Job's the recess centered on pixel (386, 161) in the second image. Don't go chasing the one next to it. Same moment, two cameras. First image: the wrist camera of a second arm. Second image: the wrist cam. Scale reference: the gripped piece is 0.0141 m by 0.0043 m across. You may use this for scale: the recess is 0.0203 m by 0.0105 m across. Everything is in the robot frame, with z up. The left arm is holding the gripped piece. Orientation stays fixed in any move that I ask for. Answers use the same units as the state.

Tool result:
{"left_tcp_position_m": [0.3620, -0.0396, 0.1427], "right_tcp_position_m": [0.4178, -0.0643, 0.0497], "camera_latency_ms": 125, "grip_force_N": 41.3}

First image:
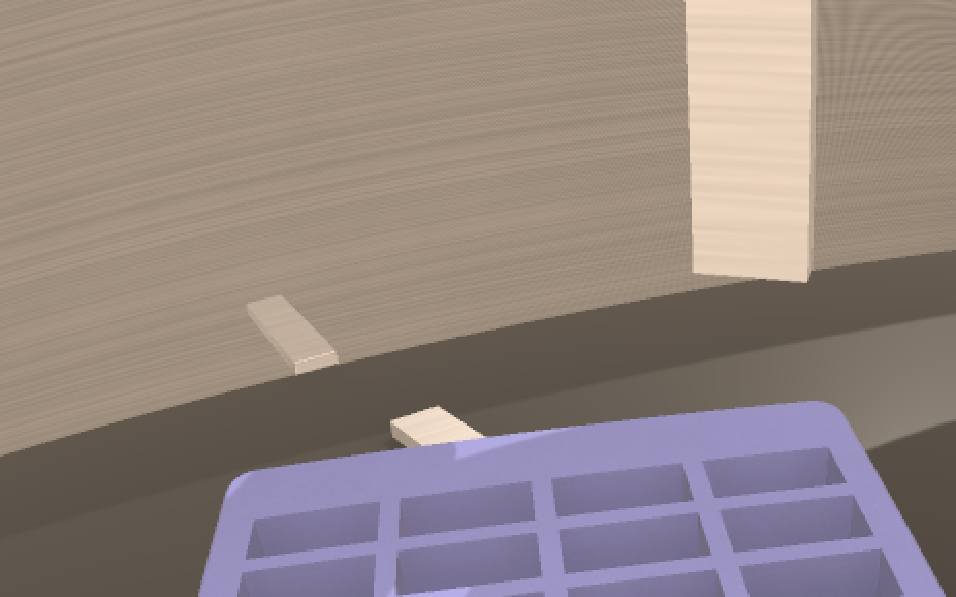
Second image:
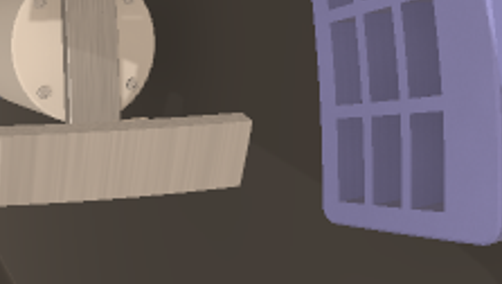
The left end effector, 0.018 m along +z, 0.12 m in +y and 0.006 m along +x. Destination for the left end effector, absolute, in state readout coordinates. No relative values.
[0.3680, 0.0804, 0.1607]

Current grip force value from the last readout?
41.3 N
